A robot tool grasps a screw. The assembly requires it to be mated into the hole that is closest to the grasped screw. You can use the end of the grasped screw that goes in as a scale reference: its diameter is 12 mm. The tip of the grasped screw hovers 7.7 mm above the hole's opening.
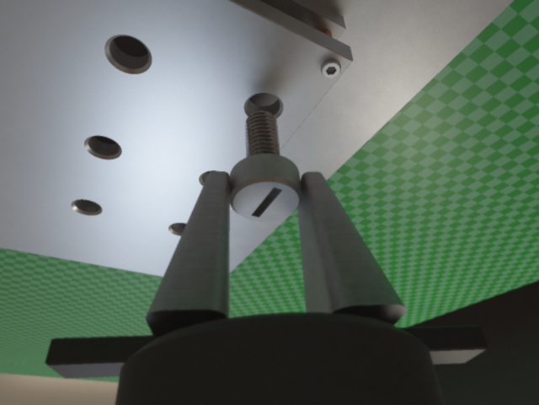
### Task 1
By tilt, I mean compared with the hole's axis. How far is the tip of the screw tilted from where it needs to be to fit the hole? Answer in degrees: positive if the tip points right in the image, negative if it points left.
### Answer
-2°
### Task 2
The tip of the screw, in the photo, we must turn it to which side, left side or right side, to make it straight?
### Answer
right
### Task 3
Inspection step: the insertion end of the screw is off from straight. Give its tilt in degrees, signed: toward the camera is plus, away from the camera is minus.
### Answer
-3°
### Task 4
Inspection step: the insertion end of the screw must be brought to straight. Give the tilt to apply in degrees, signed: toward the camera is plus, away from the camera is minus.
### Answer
3°
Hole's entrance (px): [263, 108]
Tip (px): [261, 122]
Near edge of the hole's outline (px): [263, 94]
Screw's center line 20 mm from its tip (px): [263, 163]
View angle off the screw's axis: 41 degrees
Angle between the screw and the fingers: 0 degrees
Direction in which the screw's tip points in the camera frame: [-0.05, -0.80, 0.60]
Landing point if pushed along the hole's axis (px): [260, 108]
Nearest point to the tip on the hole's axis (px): [264, 122]
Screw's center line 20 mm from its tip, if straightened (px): [261, 164]
